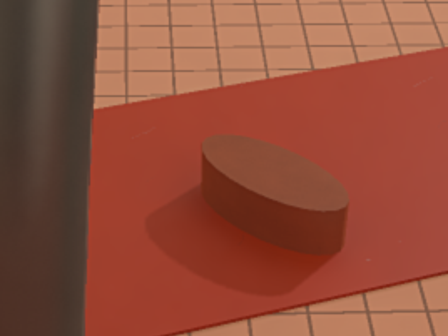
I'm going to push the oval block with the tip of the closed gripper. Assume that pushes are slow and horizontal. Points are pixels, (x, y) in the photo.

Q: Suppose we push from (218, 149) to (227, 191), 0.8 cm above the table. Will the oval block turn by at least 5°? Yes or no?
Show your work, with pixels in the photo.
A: In the photo, it goes mostly down.
The center of mass is at (272, 193). Projected to the push's height, it's at (271, 203).
The push's line passes left of the center of mass.
Pushing down, left of the center of mass, turns it counterclockwise.
Answer: Yes
